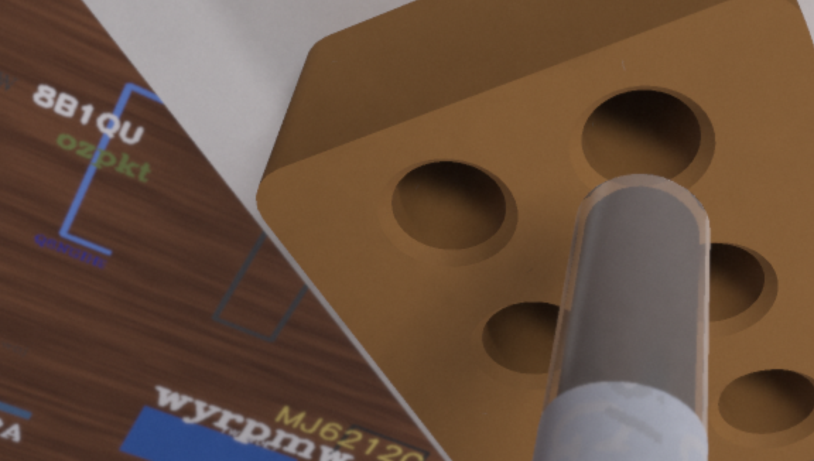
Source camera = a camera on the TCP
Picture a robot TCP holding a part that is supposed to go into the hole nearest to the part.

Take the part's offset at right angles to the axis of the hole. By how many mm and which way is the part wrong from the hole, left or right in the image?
1 mm left
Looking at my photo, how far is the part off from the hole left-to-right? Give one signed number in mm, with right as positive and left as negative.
-1 mm
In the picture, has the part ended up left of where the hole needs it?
Yes
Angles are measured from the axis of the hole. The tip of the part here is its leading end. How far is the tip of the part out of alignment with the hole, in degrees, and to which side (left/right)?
8 degrees, right
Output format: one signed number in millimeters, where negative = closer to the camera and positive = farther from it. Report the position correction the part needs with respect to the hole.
5
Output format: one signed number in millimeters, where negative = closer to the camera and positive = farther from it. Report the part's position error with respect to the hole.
-5
